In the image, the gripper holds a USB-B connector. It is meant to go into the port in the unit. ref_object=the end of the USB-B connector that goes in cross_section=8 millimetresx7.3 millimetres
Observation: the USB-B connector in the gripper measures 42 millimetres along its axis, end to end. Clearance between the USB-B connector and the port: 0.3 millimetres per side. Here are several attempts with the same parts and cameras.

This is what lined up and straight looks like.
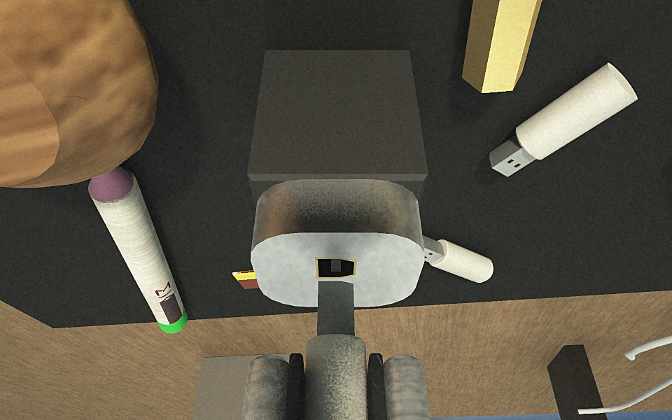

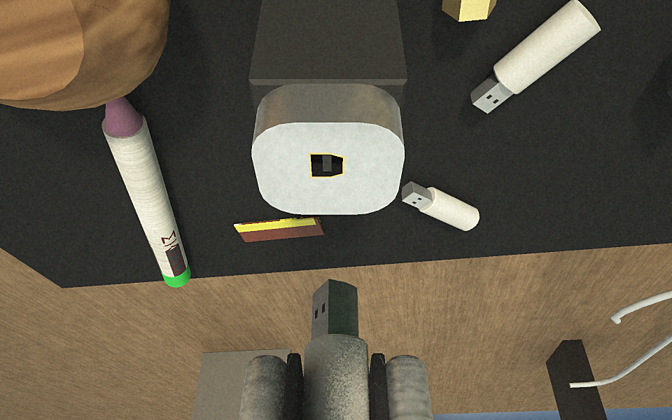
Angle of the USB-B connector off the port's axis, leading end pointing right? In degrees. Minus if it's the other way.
0

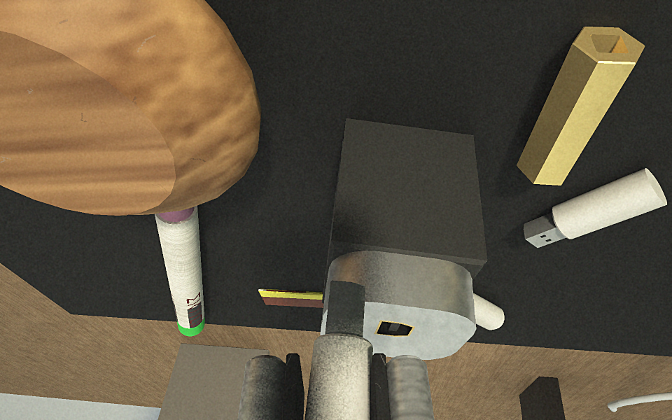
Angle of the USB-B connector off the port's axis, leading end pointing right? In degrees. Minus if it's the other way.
-1
